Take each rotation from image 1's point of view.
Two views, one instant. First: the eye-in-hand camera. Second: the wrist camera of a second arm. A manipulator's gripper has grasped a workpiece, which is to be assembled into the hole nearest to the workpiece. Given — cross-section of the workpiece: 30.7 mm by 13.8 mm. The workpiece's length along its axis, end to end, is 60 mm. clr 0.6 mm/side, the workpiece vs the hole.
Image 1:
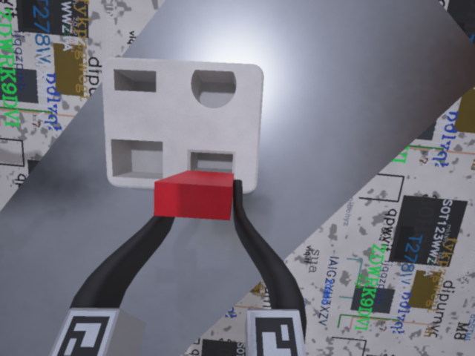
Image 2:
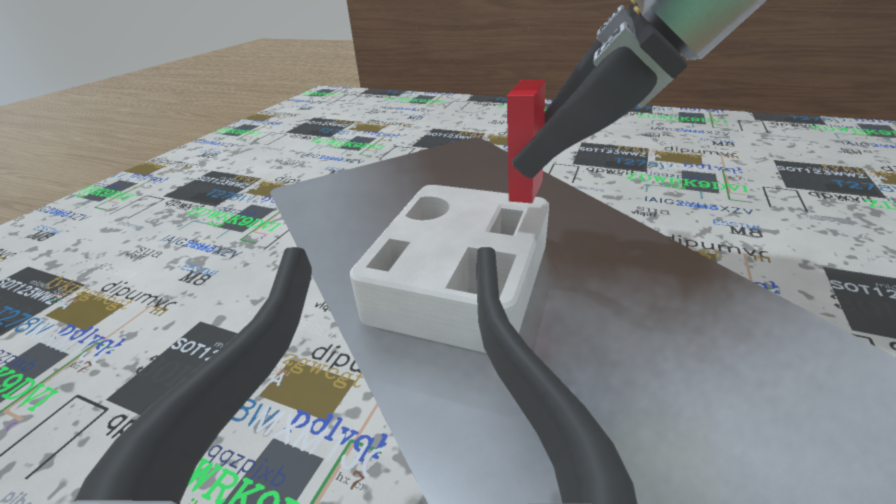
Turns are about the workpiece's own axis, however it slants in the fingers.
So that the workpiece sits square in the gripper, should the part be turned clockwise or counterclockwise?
Counterclockwise
